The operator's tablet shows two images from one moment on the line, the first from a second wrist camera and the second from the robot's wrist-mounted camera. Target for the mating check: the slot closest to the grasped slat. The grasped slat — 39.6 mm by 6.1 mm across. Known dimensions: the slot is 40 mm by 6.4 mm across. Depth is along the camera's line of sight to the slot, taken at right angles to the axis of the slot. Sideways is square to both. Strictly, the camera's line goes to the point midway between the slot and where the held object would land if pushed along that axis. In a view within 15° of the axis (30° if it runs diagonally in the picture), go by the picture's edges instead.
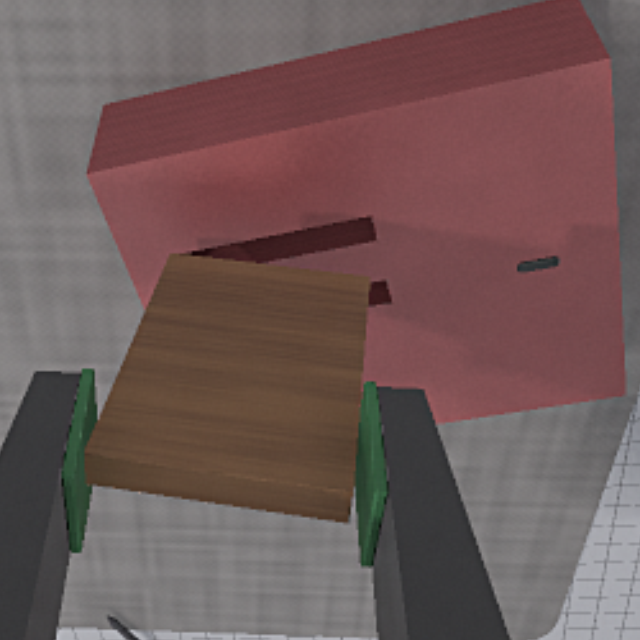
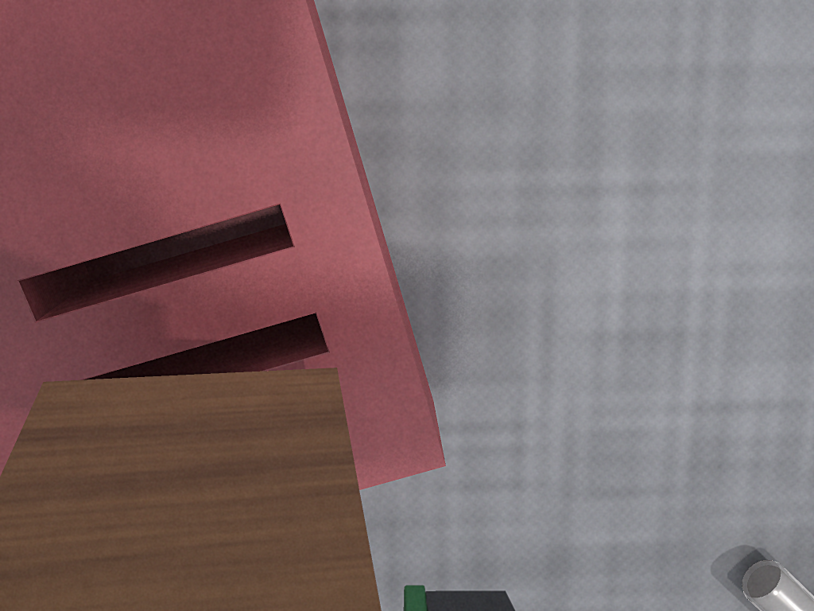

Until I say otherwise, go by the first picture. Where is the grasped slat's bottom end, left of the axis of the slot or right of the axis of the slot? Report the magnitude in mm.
1.9 mm left

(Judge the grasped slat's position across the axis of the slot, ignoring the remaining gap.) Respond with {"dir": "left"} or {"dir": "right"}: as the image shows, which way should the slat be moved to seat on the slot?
{"dir": "right"}

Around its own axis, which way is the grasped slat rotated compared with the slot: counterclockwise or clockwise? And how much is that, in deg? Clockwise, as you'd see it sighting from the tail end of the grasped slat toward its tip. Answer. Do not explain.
17.2° clockwise

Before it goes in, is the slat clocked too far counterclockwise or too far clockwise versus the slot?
clockwise

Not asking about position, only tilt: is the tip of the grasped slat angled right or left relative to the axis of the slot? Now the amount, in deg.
6.8° right

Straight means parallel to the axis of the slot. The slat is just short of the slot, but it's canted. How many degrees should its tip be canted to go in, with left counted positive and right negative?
+6.8°

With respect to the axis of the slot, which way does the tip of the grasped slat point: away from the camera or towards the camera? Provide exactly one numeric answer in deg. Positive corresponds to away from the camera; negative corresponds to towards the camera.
9.8

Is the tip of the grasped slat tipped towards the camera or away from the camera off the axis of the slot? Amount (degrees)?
9.8° away

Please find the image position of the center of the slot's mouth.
x=277, y=247

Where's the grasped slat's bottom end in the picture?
x=268, y=277

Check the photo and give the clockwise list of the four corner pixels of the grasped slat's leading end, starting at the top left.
x=170, y=252, x=370, y=276, x=366, y=302, x=169, y=278

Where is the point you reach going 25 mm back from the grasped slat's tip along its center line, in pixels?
x=250, y=346

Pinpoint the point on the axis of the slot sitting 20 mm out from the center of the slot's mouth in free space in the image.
x=278, y=312

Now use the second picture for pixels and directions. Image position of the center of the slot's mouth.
x=196, y=369

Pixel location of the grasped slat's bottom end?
x=196, y=392

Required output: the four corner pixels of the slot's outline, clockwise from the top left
x=63, y=385, x=315, y=313, x=328, y=352, x=79, y=423

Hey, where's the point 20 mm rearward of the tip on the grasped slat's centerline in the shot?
x=185, y=479

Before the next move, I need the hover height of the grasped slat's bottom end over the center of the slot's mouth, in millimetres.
9.6

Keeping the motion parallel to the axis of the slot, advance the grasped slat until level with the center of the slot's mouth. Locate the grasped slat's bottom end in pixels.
x=209, y=368

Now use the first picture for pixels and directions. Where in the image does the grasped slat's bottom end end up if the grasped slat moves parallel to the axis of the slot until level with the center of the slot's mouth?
x=268, y=247

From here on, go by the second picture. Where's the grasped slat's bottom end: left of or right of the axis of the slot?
right

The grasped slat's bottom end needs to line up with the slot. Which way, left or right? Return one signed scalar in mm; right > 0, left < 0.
-1.7
